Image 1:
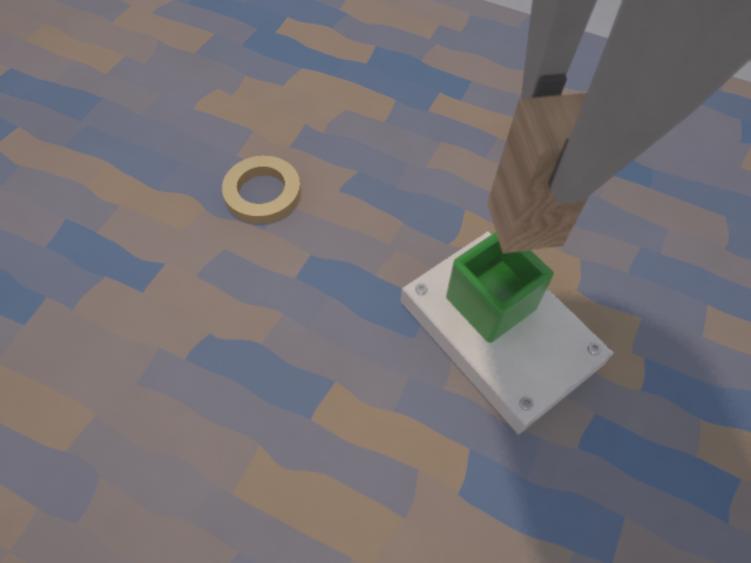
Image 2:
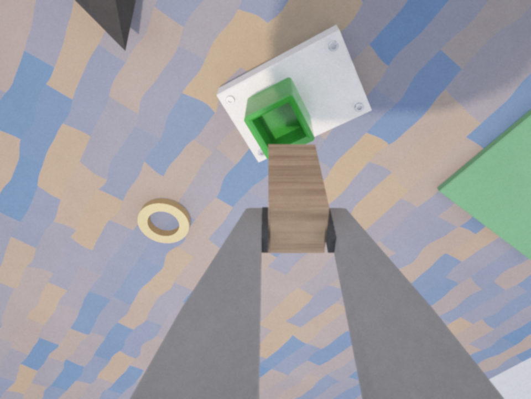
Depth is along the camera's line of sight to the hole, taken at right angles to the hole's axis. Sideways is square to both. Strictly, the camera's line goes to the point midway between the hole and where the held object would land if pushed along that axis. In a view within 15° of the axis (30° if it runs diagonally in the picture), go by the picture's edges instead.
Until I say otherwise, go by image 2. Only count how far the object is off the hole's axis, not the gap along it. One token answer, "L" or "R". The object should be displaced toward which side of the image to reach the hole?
L
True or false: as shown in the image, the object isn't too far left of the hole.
True
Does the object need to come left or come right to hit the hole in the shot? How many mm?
Left, 4 mm
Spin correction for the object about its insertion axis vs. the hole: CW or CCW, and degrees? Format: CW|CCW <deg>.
CCW 28
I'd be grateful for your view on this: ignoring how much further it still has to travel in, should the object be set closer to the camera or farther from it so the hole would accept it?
closer
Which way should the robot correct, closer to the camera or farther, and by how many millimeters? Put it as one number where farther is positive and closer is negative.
-1 mm
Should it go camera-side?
Yes.
